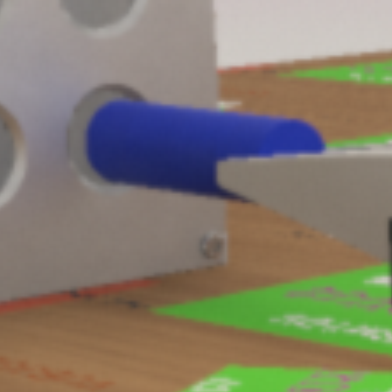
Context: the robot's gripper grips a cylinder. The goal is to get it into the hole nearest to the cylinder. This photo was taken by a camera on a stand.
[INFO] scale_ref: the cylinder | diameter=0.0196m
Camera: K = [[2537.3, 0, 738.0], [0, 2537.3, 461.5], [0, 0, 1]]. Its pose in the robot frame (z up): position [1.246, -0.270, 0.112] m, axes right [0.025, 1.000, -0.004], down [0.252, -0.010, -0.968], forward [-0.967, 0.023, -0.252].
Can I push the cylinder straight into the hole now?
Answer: Yes. It's lined up and straight, so slide it straight in.

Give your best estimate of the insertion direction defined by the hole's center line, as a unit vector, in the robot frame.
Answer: [-0.67, -0.74, 0.00]

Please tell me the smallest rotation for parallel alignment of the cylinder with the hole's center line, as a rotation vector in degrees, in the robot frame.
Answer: [0, 0, 0]

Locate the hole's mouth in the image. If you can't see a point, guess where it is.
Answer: [113, 139]

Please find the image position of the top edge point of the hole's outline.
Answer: [118, 92]

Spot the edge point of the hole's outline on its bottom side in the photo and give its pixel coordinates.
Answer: [108, 186]

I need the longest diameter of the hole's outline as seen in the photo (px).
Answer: 95

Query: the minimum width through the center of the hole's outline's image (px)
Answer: 79

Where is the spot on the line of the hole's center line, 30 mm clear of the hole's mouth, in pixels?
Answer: [192, 150]

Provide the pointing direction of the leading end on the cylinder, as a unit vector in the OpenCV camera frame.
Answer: [-0.76, -0.16, 0.64]

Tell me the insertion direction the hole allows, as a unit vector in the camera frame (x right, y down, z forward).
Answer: [-0.76, -0.16, 0.63]

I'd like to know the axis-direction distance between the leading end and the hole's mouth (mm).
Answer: 3.3

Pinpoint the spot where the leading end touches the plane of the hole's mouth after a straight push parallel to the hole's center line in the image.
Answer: [111, 140]

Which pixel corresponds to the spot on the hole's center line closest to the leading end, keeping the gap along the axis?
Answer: [121, 140]
